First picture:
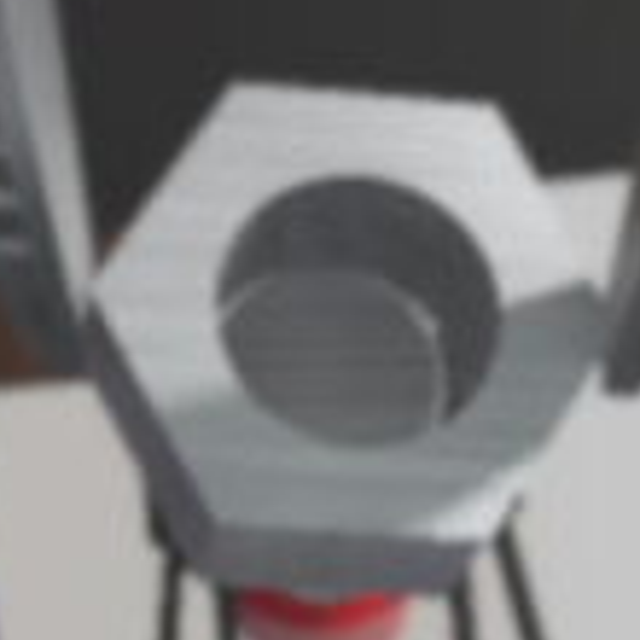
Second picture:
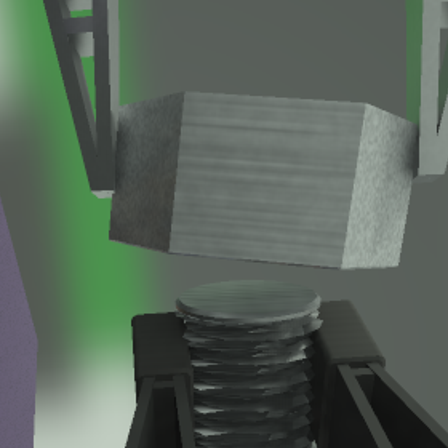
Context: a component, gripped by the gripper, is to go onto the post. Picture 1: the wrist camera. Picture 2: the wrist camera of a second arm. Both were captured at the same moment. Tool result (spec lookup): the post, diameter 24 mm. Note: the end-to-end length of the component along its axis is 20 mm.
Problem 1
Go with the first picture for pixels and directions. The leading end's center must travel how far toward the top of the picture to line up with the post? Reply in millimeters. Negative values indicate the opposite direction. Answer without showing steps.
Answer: +2
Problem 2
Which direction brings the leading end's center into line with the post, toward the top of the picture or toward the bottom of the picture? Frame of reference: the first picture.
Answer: up
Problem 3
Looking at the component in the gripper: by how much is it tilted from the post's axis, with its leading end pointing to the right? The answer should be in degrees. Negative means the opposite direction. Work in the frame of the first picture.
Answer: -7
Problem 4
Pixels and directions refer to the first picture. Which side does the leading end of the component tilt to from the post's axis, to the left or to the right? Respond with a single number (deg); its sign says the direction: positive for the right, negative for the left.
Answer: -7
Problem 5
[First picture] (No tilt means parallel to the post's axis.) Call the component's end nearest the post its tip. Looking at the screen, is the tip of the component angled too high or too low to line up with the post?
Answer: Too low
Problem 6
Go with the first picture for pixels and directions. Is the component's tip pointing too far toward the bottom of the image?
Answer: Yes
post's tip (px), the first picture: (324, 381)
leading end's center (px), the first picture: (327, 389)
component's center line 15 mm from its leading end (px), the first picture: (350, 331)
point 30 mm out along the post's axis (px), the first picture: (325, 303)
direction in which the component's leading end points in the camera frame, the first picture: [-0.14, 0.24, 0.96]
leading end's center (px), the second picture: (249, 253)
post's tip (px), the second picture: (246, 295)
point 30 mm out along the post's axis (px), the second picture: (247, 97)
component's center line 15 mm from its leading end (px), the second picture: (261, 153)
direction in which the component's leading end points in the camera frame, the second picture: [-0.08, 0.97, 0.22]
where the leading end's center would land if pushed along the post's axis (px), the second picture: (249, 299)
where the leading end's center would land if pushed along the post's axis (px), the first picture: (326, 405)
